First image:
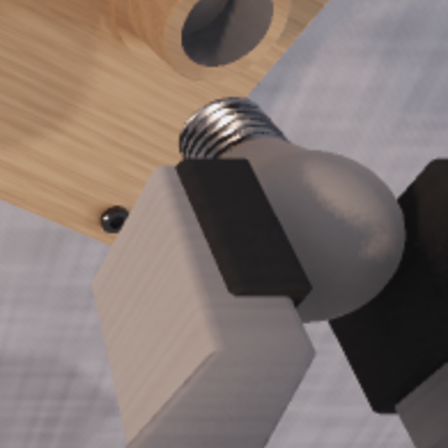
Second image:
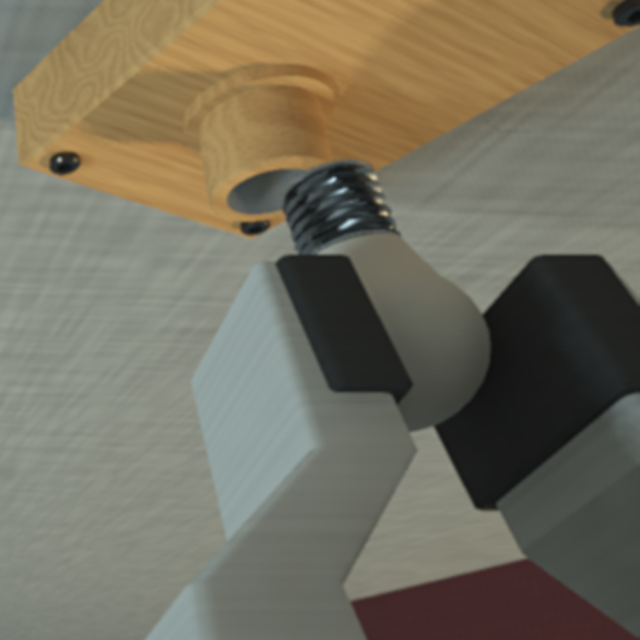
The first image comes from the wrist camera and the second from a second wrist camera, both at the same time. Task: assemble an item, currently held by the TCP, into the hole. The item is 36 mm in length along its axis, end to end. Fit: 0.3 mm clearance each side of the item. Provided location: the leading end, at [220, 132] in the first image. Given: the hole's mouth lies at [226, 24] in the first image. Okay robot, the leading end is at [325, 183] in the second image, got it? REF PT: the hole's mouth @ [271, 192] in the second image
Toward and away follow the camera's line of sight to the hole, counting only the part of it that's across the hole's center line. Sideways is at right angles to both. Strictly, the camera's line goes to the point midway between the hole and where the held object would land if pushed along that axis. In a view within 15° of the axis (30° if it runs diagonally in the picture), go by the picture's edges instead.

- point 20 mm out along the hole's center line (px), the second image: [293, 310]
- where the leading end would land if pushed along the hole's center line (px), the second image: [315, 139]

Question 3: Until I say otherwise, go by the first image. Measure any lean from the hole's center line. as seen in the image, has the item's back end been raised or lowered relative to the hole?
it's been lowered.

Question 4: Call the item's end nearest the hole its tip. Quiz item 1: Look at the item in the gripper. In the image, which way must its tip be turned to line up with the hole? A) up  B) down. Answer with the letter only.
B
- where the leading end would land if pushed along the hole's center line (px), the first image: [197, 109]

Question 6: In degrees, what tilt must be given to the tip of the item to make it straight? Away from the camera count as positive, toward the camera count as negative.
-2°
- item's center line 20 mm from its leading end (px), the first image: [278, 212]

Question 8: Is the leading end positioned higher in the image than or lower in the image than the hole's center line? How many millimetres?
lower, 11 mm

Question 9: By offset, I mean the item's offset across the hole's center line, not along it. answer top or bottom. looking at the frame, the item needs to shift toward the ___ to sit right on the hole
top
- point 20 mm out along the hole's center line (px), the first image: [304, 84]
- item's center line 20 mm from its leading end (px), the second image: [371, 312]

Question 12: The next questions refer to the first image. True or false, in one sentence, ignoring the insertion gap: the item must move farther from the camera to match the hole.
False, it must not move farther from the camera.

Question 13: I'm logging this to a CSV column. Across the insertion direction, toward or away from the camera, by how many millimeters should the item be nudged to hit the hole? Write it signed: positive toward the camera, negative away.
8
